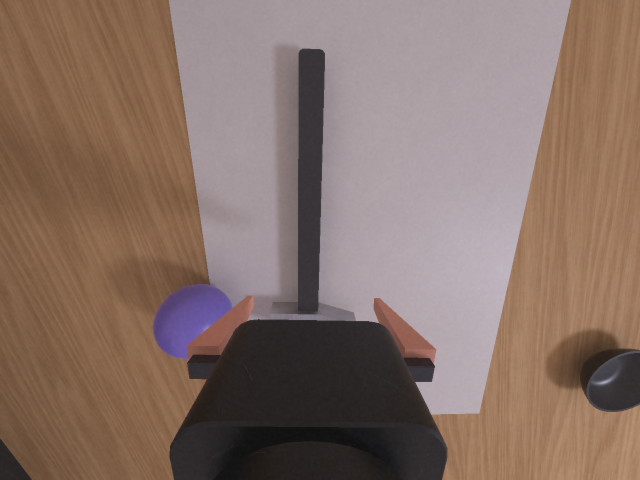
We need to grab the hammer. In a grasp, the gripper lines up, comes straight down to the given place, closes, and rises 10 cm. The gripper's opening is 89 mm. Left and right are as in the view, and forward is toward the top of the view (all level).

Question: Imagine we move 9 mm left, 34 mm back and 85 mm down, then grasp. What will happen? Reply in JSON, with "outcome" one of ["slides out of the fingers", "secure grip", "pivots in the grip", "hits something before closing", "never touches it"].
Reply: {"outcome": "secure grip"}
